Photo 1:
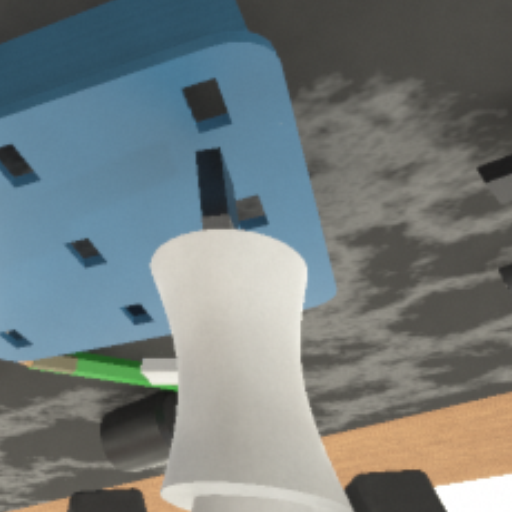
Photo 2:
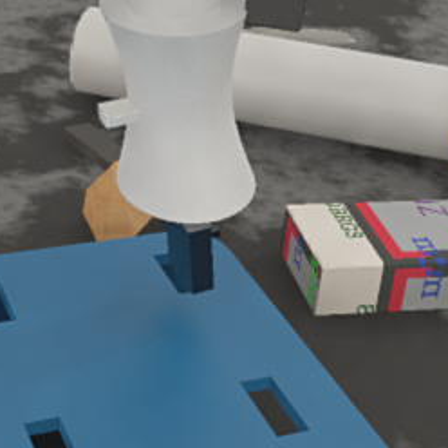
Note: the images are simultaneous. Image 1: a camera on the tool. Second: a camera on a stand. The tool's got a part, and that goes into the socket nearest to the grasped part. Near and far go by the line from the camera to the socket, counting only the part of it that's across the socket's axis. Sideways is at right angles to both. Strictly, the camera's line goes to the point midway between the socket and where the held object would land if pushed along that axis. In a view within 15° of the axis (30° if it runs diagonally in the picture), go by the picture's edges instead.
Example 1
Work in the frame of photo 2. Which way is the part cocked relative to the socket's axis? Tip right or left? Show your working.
Tip at (191, 275)
50 mm back along its center line: (175, 47)
If it were straight, that would be at (215, 43)
The difference has a component of 38.7 px left
At about 5.48 px/mm, that's 38.7 / 5.48 = 7.1 mm
Its tail end leans asin(7.1 / 50) = 8° that way, so its tip points right
Final answer: right
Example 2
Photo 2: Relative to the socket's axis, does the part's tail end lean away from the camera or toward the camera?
toward
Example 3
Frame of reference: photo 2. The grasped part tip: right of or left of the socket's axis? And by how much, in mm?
right, 2.4 mm
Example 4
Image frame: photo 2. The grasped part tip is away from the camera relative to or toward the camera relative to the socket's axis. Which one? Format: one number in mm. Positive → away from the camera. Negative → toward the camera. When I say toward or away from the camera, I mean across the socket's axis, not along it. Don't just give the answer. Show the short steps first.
Photo 2: tip at (191, 275), socket at (179, 272)
Photo 1: tip at (214, 166), socket at (207, 106)
Let g be the gap along the axis, d the offset away from photo 2's camera, and s the offset to the right in photo 2
s ≈ 2.4 mm
In photo 2 it looks -0.3 mm out along the axis: 0.84 g + 0.54 d = -0.3
In photo 1 it looks 11.8 mm out along the axis: 0.8 g - 0.55 d + 0.24 s = 11.8
Solving: g = 6.6 mm, d = -10.8 mm
Final answer: -10.8
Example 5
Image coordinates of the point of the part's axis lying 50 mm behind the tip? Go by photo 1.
(246, 440)
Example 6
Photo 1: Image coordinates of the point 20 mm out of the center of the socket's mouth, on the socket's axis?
(235, 194)
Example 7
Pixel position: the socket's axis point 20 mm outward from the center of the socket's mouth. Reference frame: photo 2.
(187, 190)
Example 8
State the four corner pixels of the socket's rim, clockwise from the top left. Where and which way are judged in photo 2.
(152, 255), (180, 251), (208, 289), (179, 294)
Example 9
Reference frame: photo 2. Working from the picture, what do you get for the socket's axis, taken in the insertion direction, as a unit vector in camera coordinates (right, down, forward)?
[-0.07, 0.90, 0.43]
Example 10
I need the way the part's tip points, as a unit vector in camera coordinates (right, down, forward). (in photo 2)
[0.07, 0.89, 0.46]
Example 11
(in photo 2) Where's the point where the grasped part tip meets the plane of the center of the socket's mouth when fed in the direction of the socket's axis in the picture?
(188, 302)
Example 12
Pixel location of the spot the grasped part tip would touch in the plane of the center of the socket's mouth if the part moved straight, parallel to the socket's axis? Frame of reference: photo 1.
(206, 140)
